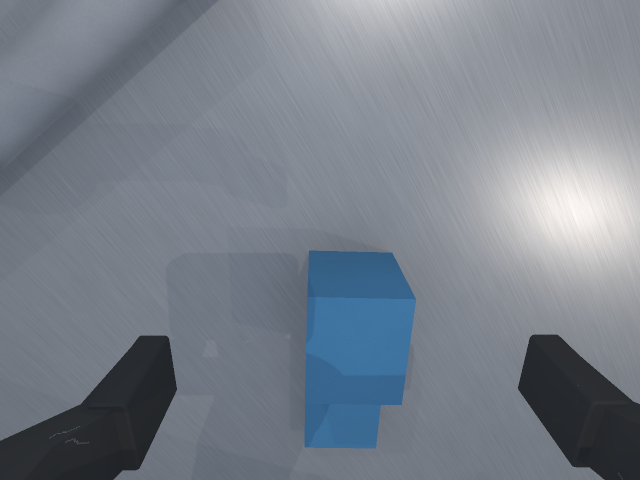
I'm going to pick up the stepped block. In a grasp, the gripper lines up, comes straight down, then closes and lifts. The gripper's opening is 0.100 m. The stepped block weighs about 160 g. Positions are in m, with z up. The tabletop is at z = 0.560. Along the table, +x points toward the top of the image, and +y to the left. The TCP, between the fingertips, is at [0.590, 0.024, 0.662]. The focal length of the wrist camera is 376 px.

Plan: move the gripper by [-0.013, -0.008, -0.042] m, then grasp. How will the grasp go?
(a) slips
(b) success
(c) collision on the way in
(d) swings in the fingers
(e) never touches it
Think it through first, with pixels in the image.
Open fingertips: [235, 321] and [483, 320]
Their height above the table: 0.059 m
Way in: clear.
Between the pads: nothing. They close 0.008 m short of it.
Answer: e

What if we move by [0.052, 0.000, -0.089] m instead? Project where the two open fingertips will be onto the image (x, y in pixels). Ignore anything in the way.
[226, 143] and [444, 144]

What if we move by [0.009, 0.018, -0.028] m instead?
[147, 290] and [436, 290]

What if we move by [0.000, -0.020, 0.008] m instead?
[240, 382] and [612, 380]

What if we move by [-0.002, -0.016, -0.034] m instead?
[249, 308] and [517, 308]

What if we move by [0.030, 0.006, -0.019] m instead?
[163, 241] and [488, 242]

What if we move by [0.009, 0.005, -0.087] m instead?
[223, 232] and [425, 233]

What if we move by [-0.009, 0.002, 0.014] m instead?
[151, 429] and [537, 427]
